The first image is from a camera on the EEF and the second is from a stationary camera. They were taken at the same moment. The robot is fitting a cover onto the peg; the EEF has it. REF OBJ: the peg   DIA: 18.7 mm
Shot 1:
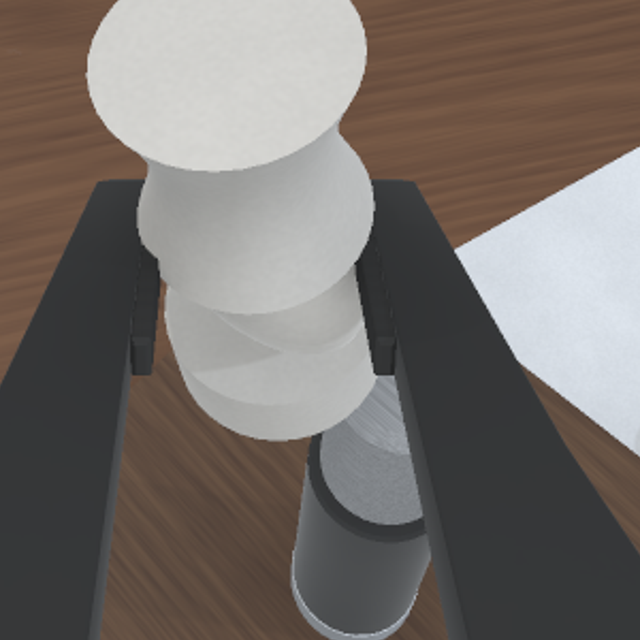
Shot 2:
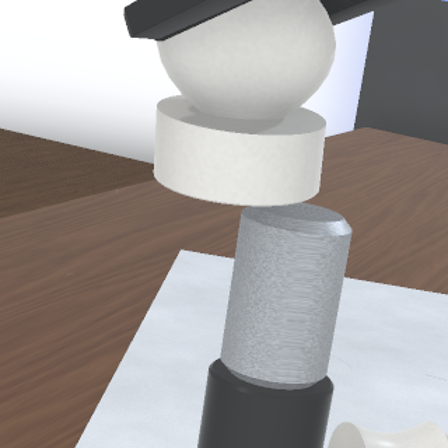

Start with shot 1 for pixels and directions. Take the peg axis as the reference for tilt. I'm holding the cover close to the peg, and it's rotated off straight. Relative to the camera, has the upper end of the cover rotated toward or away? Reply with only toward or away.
toward
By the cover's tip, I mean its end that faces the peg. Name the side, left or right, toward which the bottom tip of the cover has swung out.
right
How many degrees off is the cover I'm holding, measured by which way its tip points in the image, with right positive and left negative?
7°
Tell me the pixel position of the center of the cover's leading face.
(280, 340)
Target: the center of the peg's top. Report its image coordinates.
(407, 376)
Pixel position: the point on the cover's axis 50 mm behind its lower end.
(233, 96)
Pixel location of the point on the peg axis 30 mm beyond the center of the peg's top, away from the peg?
(440, 255)
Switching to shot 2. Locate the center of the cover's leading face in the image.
(237, 181)
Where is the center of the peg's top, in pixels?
(298, 210)
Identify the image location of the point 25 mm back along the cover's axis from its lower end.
(250, 14)
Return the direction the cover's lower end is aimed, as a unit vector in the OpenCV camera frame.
[-0.13, 0.90, 0.42]
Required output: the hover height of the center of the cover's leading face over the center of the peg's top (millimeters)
5.2 mm
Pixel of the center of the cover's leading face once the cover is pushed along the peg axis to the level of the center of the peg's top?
(232, 214)
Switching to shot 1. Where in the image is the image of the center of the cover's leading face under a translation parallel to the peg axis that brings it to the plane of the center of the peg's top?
(279, 359)
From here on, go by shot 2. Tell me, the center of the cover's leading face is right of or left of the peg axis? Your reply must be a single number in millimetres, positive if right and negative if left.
-10.4
